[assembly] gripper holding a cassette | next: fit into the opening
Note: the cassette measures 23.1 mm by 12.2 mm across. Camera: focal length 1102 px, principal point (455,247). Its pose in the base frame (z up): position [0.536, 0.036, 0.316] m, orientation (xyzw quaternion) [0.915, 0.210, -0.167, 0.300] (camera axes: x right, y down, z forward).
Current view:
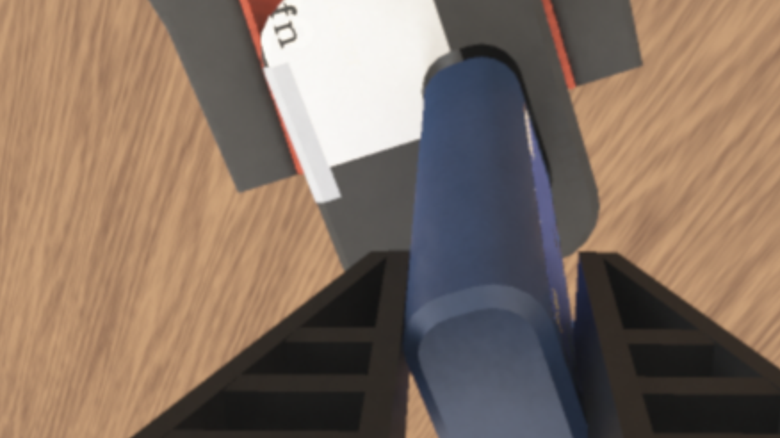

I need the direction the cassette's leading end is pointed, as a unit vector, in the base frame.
[-0.38, -0.20, -0.90]
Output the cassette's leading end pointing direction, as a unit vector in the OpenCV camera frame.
[0.00, -0.47, 0.88]
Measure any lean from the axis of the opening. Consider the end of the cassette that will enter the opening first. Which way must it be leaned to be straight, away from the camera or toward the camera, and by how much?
Away from the camera, 6°
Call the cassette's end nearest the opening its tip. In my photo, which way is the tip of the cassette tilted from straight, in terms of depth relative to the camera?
Toward the camera
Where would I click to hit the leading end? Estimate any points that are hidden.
(487,141)
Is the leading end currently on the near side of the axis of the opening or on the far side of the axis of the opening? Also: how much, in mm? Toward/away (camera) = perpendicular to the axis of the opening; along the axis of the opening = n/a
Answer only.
0.0 mm
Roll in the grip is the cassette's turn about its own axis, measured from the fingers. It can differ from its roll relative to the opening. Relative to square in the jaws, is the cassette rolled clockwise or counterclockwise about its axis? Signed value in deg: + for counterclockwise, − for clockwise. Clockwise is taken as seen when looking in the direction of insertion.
18
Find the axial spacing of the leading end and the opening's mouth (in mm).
2.5 mm
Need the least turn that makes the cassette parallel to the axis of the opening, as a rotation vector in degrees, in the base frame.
[-5, -2, 3]
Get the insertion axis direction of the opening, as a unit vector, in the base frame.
[-0.34, -0.30, -0.89]
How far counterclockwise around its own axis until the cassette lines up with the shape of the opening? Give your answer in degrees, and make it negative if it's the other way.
0
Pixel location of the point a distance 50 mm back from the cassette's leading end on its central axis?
(500,362)
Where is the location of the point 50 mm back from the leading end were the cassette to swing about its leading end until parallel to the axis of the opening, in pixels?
(496,306)
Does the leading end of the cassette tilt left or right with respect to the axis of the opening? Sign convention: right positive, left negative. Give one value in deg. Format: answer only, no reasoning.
0
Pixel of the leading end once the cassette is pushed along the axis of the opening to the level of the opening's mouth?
(487,136)
